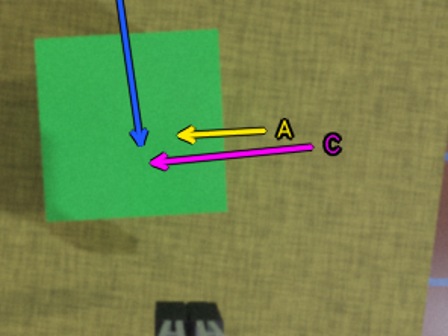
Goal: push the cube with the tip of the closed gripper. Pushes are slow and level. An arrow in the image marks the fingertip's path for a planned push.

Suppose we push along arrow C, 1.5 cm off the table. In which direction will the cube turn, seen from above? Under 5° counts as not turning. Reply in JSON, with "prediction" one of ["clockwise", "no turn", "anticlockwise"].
{"prediction": "clockwise"}
